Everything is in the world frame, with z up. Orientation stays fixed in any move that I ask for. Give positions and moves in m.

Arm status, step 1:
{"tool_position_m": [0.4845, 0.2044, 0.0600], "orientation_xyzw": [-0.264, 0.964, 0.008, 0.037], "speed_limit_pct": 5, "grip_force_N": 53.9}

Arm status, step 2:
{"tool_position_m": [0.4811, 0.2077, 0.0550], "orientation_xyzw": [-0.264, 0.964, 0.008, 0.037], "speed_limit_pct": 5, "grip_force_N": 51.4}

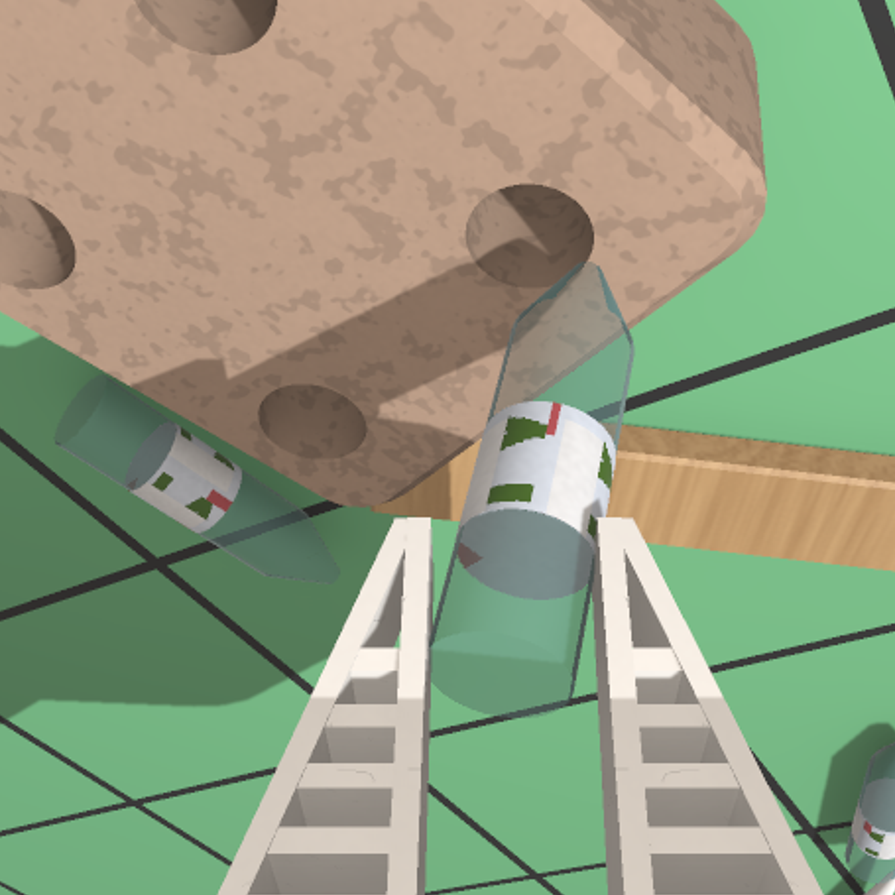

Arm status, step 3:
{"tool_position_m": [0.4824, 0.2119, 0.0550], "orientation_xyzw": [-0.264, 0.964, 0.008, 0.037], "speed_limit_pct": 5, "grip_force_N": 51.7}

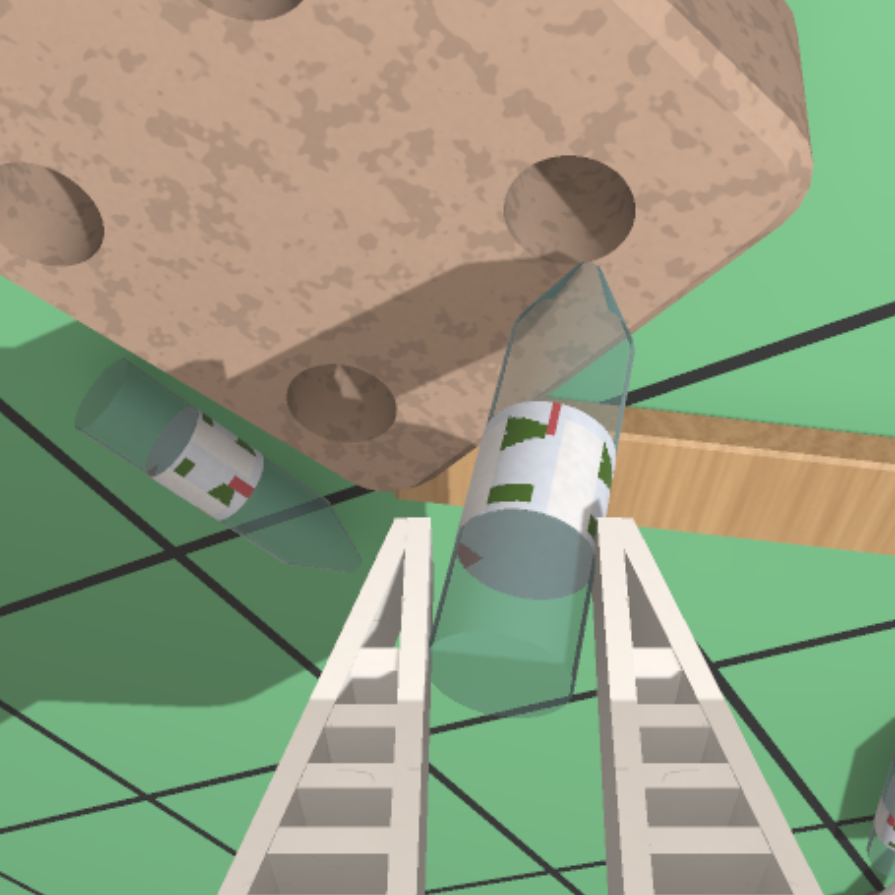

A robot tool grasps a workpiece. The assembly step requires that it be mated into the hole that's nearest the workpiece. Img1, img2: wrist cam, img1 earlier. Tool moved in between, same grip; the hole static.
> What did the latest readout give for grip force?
51.7 N

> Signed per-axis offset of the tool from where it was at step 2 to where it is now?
[0.0013, 0.0042, 0.0000]

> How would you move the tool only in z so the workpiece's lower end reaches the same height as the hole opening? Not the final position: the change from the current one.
[0.0000, 0.0000, -0.0023]

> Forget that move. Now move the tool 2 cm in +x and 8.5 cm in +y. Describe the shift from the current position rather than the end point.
[0.0200, 0.0850, 0.0000]
